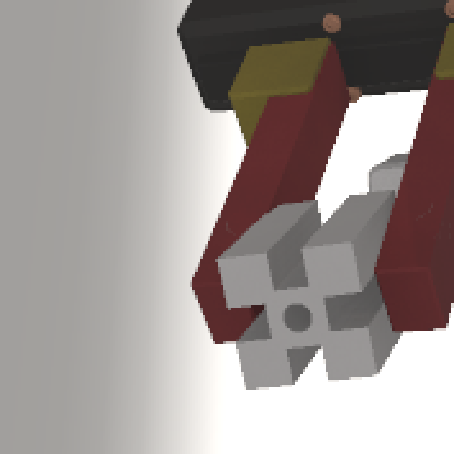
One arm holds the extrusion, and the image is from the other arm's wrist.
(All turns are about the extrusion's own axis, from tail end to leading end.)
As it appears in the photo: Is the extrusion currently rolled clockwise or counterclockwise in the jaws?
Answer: Counterclockwise
